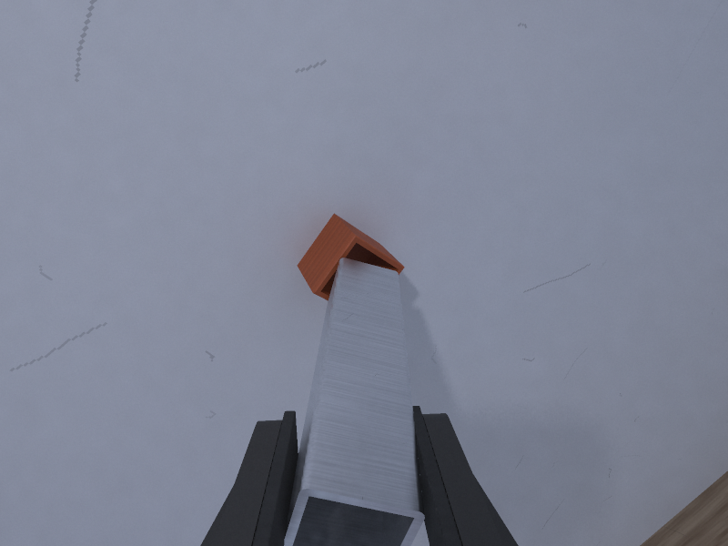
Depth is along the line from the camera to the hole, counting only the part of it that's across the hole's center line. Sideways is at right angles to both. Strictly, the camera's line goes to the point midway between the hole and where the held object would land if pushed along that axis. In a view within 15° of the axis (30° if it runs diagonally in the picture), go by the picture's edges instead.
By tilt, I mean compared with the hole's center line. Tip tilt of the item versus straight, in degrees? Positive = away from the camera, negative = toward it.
+14°
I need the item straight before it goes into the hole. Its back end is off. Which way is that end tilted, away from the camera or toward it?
Toward the camera.
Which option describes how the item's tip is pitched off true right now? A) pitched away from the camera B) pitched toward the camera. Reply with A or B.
A
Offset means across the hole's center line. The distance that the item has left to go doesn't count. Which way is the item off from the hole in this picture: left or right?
left
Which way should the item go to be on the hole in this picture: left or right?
right
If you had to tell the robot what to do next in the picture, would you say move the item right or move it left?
I'd say move it right.
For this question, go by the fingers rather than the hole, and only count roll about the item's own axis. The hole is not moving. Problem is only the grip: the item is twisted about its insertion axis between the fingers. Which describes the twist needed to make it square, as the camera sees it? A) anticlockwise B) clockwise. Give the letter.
A
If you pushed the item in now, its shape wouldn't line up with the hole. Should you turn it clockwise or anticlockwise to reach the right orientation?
Turn it clockwise.
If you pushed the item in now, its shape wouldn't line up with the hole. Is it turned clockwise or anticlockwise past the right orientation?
It's turned anticlockwise past it.
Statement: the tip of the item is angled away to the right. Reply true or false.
true
